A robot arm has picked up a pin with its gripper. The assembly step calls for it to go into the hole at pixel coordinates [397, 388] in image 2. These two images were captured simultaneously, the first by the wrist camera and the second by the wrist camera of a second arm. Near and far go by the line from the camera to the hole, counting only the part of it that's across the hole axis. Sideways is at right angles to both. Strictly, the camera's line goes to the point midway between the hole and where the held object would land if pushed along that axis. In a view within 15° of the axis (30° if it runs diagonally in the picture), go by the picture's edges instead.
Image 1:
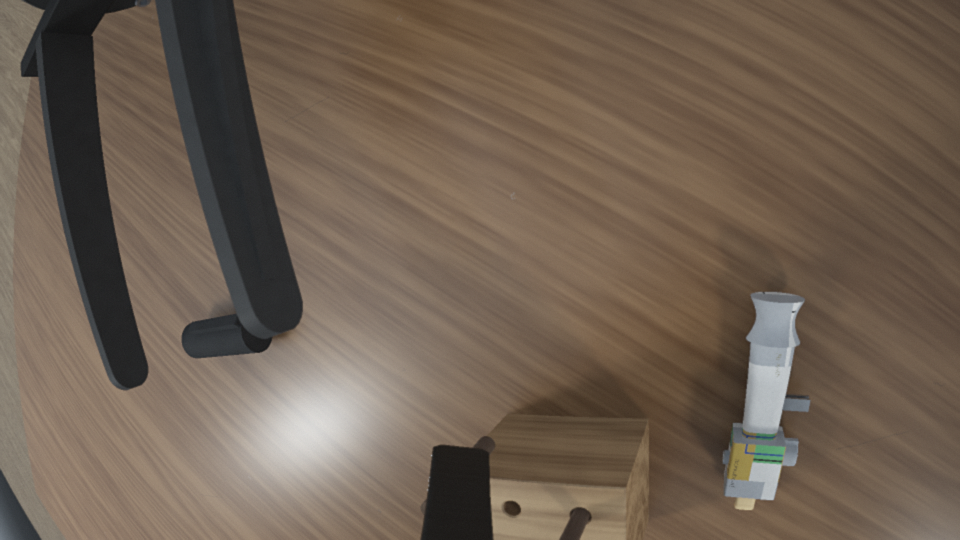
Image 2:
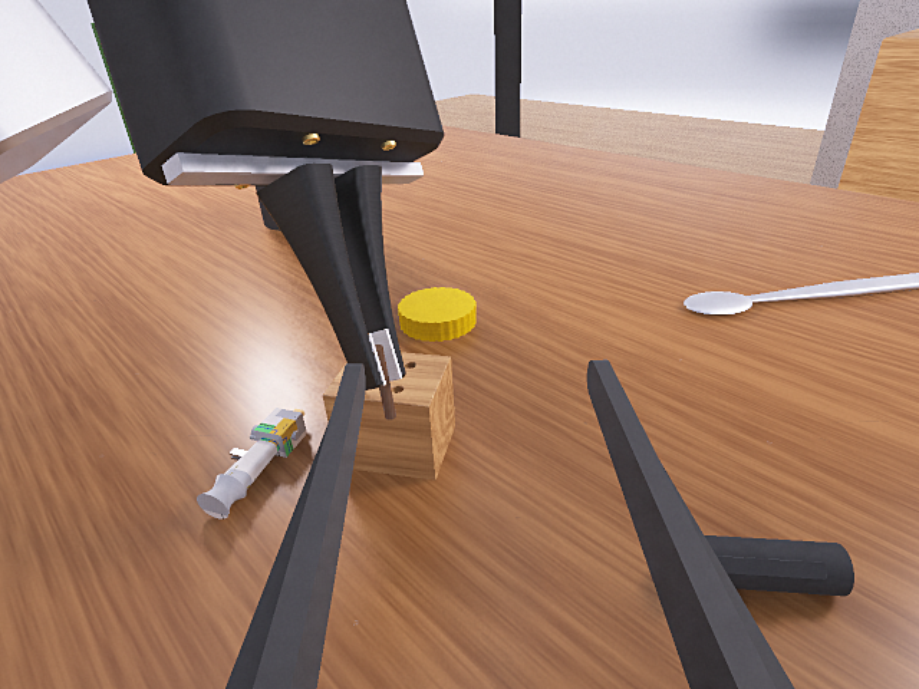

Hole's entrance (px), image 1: [511, 509]
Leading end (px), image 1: [487, 444]
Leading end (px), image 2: [390, 416]
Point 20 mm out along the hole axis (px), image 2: [391, 345]
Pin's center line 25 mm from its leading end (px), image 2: [379, 359]
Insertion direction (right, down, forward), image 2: [0.04, 0.85, 0.52]
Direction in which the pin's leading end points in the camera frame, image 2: [0.10, 0.85, 0.52]
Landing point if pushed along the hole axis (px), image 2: [391, 419]
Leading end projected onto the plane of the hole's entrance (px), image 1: [489, 441]
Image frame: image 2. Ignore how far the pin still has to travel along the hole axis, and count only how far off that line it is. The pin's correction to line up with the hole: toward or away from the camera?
Away
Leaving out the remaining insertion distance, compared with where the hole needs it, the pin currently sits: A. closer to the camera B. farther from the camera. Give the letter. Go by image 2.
A
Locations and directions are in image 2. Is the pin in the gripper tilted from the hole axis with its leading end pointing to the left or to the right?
Right
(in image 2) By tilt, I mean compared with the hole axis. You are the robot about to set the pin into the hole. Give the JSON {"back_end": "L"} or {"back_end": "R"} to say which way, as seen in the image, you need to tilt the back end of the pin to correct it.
{"back_end": "R"}
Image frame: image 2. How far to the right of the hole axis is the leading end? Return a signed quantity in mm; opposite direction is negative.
-4
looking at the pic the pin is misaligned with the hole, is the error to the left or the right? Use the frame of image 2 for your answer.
to the left
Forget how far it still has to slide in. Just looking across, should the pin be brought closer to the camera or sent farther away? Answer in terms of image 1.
farther away
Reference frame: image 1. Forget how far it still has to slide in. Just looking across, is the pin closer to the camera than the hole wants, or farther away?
closer
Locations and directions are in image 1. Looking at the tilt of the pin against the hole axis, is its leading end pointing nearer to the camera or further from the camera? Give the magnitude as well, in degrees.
Further, 2 degrees
